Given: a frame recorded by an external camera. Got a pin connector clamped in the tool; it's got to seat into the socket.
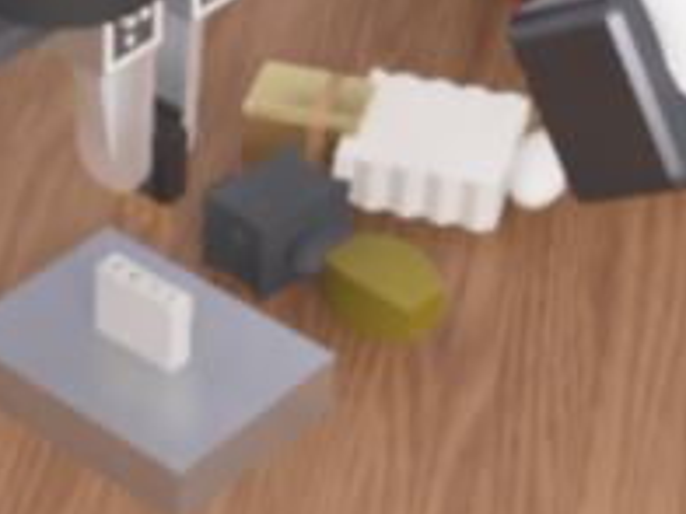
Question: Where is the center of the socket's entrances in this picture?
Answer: (143, 279)
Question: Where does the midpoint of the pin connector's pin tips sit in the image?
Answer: (136, 216)
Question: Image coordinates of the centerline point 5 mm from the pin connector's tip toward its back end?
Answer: (137, 197)
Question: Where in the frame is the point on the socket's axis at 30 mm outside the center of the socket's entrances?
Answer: (145, 165)
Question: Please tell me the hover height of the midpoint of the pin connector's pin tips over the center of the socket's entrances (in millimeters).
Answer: 17.9
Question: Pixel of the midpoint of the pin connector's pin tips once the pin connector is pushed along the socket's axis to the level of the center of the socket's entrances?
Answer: (135, 284)
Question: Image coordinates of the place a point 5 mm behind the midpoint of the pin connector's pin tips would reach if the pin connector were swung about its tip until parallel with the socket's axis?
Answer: (137, 197)
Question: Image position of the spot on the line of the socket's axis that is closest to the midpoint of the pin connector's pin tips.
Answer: (144, 212)
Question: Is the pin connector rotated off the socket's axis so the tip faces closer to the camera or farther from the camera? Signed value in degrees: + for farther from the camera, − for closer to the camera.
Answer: 1
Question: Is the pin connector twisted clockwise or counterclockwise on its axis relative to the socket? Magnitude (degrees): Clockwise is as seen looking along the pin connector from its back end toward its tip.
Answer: 3° clockwise
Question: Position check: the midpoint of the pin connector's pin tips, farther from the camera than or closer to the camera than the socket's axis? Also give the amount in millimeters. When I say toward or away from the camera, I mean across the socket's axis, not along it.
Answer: 1.6 mm closer
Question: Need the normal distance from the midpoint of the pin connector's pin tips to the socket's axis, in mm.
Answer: 2.1
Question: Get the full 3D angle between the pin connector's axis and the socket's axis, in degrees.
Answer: 1
